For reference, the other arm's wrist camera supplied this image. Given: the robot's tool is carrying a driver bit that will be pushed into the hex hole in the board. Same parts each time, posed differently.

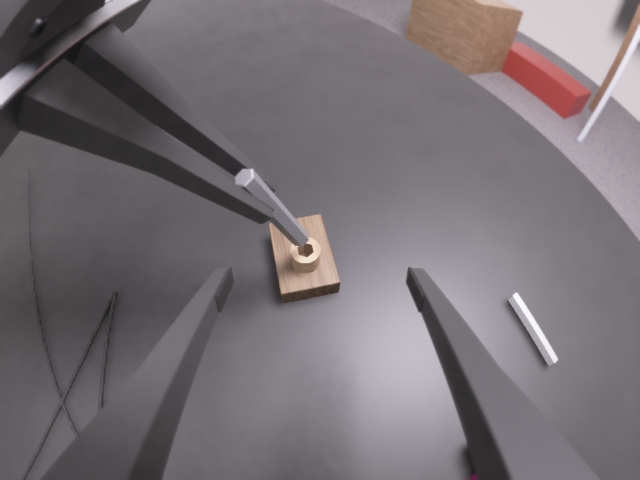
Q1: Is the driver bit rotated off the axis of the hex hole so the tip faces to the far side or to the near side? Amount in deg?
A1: Far side, 5 deg
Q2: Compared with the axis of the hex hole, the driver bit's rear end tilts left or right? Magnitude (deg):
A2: Left, 21 deg
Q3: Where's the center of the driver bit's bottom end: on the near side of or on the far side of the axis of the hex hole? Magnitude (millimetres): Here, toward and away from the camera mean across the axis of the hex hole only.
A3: Near side, 1 mm

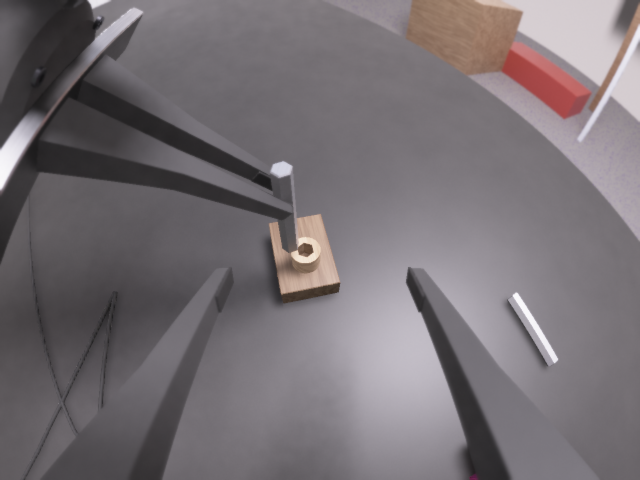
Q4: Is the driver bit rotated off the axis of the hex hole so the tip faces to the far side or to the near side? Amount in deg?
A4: Near side, 1 deg
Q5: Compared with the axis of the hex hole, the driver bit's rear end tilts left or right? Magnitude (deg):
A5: 0 deg
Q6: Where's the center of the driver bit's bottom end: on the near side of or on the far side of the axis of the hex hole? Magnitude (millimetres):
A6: Near side, 1 mm

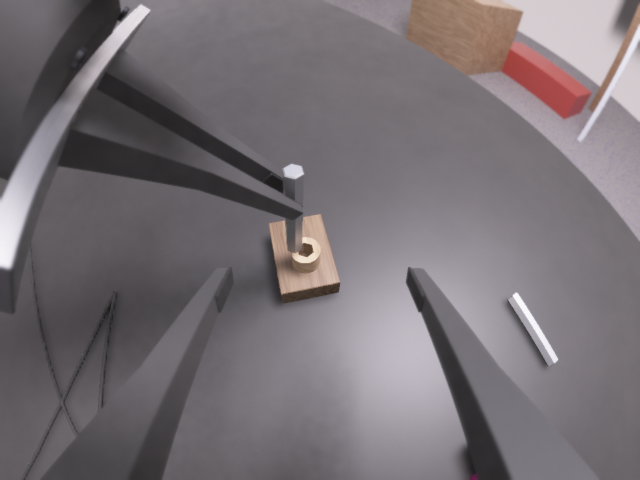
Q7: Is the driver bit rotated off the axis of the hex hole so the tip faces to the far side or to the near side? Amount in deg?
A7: Near side, 2 deg
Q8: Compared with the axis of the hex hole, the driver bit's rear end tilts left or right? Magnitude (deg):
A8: Right, 3 deg
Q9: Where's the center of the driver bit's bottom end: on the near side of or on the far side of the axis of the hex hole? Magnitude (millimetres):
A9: Far side, 1 mm

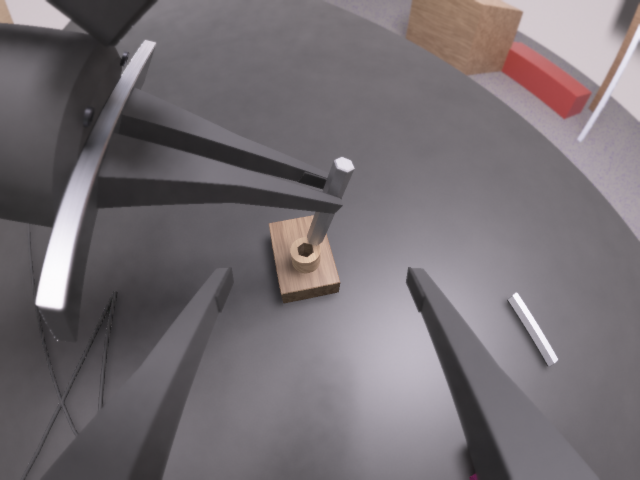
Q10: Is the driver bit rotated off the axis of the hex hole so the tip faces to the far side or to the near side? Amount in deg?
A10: Near side, 2 deg
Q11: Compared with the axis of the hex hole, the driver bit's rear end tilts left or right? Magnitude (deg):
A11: Right, 13 deg
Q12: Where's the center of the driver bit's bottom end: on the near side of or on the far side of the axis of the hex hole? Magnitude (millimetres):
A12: Far side, 4 mm

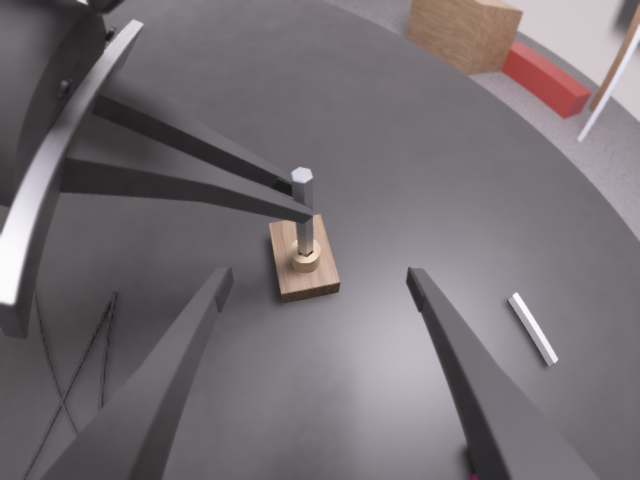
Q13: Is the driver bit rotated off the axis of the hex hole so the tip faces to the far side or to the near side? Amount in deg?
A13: 0 deg
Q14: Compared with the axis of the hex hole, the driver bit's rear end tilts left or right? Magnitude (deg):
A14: 0 deg
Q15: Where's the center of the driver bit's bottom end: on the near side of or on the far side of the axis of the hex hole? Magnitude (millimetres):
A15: 0 mm

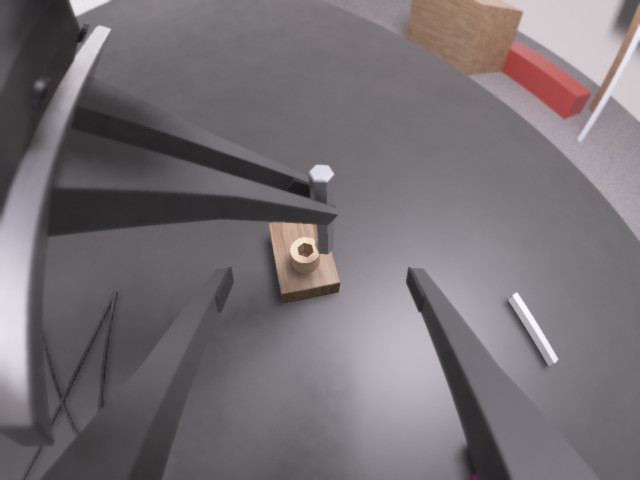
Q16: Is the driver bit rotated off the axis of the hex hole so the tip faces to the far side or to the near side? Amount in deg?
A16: Far side, 3 deg
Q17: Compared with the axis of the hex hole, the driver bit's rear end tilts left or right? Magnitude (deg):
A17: Left, 3 deg
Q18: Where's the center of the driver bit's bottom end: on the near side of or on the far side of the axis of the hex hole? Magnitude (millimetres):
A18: Near side, 5 mm

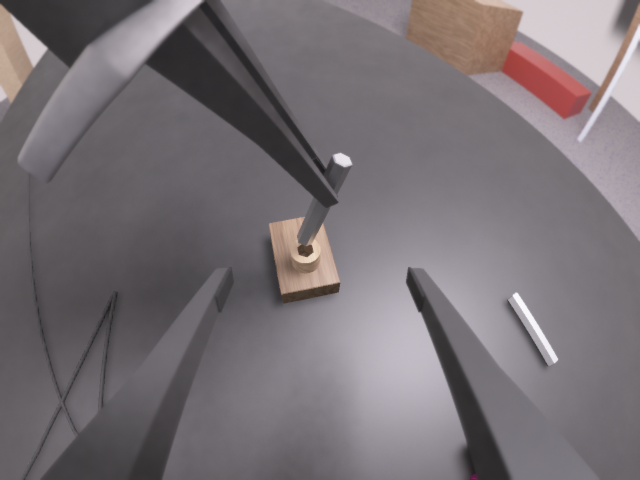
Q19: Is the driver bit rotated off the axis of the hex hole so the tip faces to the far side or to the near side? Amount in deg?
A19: Near side, 5 deg
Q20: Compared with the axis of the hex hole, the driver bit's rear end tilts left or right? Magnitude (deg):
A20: Right, 18 deg
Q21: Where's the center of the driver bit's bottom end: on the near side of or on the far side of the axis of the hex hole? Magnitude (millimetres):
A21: Far side, 2 mm

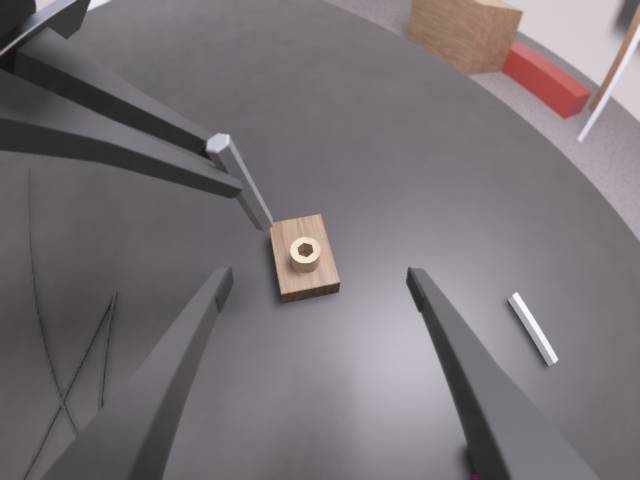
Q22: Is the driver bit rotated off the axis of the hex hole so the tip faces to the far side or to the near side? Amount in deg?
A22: Far side, 5 deg
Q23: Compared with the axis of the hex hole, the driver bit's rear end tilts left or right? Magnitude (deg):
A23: Left, 9 deg
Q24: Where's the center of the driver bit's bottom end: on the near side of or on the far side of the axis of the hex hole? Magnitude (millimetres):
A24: 0 mm
